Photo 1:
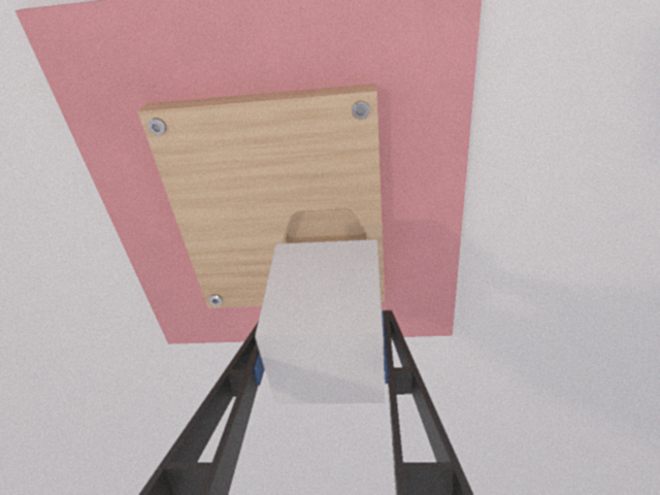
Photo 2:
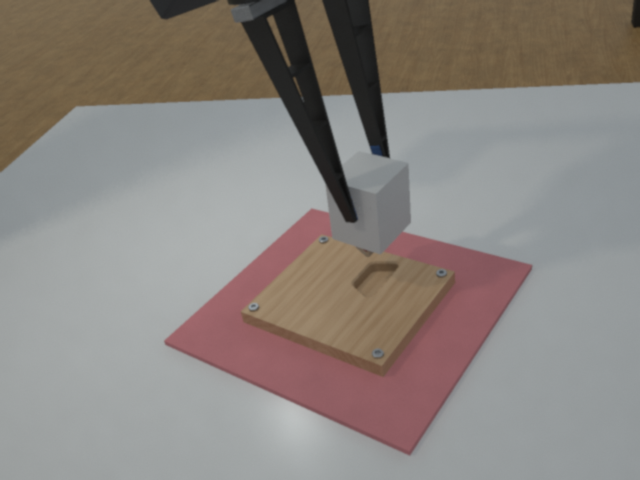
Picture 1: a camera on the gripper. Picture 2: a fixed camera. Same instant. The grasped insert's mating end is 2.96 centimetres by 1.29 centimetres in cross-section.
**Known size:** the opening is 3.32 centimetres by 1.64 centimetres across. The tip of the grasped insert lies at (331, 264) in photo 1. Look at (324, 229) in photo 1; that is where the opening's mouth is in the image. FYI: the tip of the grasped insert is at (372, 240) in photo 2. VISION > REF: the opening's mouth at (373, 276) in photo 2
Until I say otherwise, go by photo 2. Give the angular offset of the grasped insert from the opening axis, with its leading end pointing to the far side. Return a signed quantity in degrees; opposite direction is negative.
1
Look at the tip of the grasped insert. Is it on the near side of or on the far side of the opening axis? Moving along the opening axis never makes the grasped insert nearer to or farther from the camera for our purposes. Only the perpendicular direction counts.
far side
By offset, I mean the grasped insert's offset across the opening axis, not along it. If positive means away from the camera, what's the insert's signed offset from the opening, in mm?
+3.3 mm
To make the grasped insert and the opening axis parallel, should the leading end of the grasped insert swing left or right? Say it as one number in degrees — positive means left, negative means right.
-2
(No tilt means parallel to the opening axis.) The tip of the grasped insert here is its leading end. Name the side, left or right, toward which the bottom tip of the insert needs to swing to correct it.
right
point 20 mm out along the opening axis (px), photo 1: (320, 261)
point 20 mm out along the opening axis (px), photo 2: (369, 248)
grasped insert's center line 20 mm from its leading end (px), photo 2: (370, 211)
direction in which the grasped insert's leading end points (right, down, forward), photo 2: [0.11, 0.80, 0.59]
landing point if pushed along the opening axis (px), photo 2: (376, 272)
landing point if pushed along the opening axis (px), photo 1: (334, 228)
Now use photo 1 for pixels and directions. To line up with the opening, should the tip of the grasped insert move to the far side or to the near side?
far side
